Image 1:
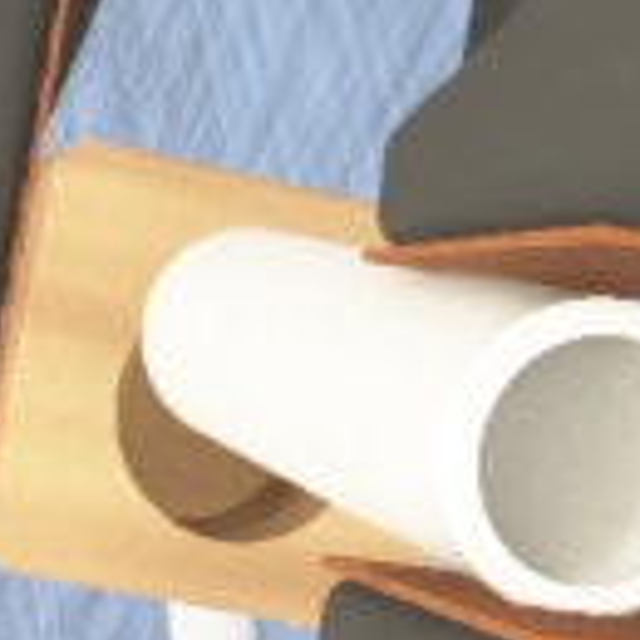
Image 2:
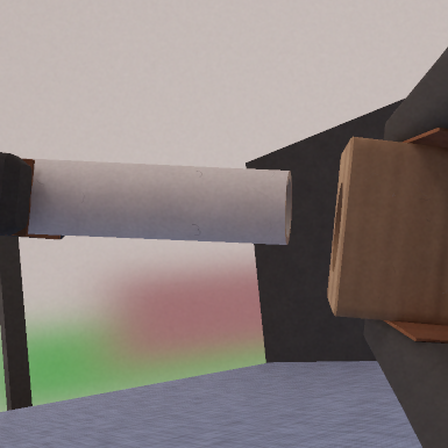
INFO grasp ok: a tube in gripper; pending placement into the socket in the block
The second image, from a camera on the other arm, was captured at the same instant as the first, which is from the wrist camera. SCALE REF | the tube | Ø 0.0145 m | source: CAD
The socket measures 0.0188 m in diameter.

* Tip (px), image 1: (247, 335)
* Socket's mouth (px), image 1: (243, 414)
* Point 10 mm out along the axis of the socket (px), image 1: (271, 419)
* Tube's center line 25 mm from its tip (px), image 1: (345, 370)
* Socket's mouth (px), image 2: (337, 227)
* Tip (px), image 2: (288, 207)
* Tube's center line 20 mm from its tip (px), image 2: (185, 203)
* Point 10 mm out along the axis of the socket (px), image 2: (288, 222)
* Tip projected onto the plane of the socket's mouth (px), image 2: (340, 213)
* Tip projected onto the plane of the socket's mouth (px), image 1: (220, 334)

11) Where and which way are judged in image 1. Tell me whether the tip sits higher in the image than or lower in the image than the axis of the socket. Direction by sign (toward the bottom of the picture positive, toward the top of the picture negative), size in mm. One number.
-5.7

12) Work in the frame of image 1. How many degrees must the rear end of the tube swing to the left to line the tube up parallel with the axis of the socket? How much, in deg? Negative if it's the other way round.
2

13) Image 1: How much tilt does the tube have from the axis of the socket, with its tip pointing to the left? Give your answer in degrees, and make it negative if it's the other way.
2

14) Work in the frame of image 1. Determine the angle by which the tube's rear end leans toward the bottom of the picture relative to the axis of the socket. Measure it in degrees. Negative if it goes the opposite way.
5

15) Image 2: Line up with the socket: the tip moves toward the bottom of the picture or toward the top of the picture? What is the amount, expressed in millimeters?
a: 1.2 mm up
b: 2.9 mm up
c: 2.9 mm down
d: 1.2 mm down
c

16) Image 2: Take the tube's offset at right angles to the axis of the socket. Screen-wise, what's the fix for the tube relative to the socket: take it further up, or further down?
Take it further down on the screen.
